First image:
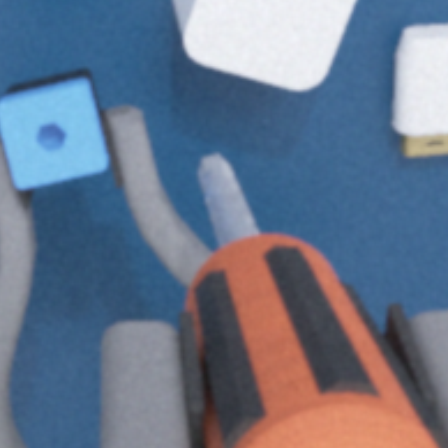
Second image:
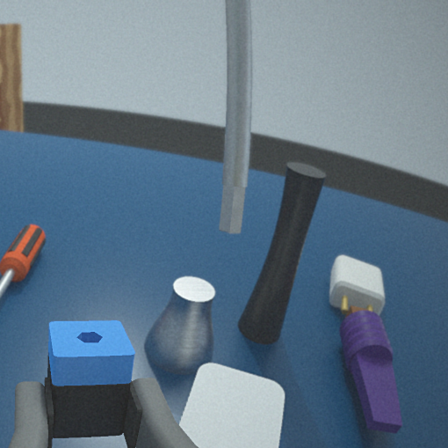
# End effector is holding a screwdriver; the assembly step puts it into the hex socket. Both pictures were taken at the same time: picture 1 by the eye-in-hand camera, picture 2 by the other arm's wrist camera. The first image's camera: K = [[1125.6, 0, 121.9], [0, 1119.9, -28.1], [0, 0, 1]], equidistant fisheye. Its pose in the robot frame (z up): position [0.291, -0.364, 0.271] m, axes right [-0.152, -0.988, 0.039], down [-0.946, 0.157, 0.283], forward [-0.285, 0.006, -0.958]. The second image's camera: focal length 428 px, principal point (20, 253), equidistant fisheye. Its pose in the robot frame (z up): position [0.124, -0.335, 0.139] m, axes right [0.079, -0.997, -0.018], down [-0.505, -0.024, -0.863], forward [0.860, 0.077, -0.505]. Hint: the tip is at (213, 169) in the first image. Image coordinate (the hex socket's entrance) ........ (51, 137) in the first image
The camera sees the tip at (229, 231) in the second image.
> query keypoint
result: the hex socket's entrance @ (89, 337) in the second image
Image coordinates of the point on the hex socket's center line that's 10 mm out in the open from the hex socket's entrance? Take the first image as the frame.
(48, 147)

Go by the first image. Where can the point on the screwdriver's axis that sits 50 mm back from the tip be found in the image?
(245, 257)

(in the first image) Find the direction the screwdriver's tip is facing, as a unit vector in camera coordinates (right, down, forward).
[0.00, -0.06, 1.00]

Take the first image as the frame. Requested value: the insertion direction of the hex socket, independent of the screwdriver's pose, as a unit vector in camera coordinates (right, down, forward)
[0.00, -0.06, 1.00]

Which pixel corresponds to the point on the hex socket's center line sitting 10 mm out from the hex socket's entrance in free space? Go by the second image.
(92, 298)

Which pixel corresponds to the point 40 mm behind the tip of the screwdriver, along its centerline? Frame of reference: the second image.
(239, 43)

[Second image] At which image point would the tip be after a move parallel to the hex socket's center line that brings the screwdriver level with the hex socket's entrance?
(211, 346)

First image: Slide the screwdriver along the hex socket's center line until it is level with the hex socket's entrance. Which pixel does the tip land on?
(201, 136)

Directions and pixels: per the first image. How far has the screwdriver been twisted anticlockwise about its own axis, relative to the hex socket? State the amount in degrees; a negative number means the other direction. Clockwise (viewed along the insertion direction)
+1

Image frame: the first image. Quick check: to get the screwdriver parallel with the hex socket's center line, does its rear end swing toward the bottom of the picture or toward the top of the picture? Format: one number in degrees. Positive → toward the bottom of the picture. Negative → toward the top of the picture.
0

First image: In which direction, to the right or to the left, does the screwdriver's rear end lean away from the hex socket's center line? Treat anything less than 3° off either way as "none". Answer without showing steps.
none

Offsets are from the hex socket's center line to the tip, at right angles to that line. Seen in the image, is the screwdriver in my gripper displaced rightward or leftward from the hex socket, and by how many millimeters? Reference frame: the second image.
Rightward, 29.2 mm
